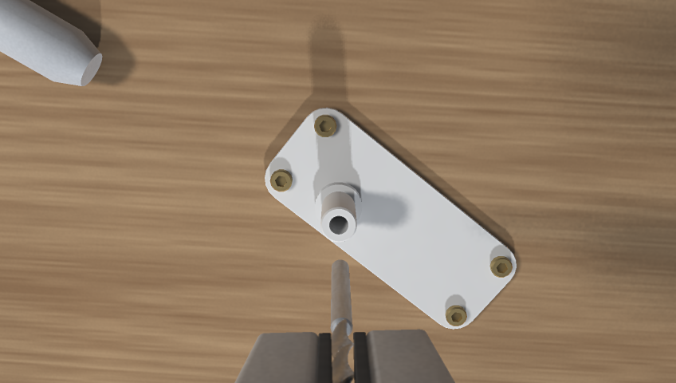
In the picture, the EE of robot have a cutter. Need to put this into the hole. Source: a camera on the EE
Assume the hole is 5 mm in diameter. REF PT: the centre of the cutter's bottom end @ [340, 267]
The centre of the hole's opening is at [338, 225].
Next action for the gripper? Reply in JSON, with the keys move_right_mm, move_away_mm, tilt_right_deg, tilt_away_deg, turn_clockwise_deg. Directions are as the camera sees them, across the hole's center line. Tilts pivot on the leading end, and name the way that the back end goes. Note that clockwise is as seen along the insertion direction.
{"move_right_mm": -0.1, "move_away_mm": 0.1, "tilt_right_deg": 0, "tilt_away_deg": 0, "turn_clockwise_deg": 0}

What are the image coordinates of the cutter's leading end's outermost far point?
[340, 275]

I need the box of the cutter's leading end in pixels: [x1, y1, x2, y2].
[331, 259, 348, 275]

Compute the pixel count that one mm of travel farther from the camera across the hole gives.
3.7

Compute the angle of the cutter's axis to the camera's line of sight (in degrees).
21°

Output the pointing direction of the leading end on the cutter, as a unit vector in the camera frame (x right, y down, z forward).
[0.00, -0.24, 0.97]

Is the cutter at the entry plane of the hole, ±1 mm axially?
No

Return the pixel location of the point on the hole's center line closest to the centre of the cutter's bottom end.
[339, 267]

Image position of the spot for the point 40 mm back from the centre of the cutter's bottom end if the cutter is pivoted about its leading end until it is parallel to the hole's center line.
[342, 362]
